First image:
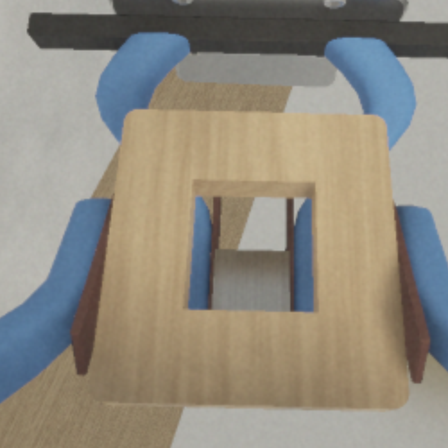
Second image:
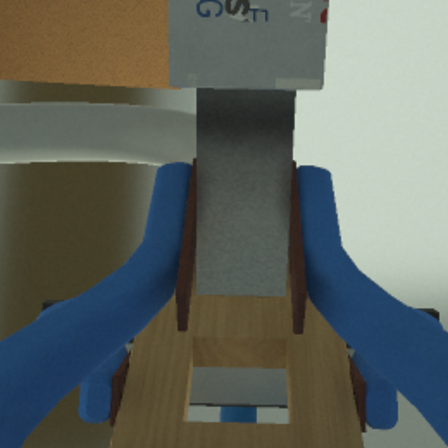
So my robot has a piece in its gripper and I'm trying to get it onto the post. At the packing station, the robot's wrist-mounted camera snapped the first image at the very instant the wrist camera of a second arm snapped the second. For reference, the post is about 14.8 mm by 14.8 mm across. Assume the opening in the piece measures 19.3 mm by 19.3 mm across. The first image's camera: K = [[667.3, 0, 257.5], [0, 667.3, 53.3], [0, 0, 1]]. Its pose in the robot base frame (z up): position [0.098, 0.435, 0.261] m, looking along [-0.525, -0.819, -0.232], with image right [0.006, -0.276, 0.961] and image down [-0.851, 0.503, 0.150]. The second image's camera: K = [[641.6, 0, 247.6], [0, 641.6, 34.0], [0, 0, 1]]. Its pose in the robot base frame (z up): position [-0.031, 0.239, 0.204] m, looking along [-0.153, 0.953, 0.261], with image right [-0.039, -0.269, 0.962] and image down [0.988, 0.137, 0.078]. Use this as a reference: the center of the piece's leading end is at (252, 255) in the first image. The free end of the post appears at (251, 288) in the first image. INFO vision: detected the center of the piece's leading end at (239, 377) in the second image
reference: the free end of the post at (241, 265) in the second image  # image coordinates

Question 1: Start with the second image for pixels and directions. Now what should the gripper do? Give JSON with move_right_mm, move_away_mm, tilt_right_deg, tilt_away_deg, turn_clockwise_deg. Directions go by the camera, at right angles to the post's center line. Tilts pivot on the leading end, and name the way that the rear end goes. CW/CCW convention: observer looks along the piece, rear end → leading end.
{"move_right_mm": 0.0, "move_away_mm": 0.0, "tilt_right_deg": 0, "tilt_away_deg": 0, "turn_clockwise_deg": 0}
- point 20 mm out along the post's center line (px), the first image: (252, 264)
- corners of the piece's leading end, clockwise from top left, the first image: (132, 128), (377, 134), (399, 412), (97, 405)
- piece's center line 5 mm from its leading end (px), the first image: (252, 247)
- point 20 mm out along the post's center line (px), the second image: (239, 354)
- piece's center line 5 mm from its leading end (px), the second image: (238, 397)
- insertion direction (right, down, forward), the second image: [0.02, -0.95, -0.33]
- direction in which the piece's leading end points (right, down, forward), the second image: [0.02, -0.95, -0.33]
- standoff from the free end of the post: 25.6 mm
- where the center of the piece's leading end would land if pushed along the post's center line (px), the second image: (241, 265)
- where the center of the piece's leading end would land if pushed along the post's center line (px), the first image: (251, 288)
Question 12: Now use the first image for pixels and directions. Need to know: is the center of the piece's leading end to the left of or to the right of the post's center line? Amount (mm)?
0.0 mm
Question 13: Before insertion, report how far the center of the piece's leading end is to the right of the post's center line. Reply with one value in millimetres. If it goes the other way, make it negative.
0.0
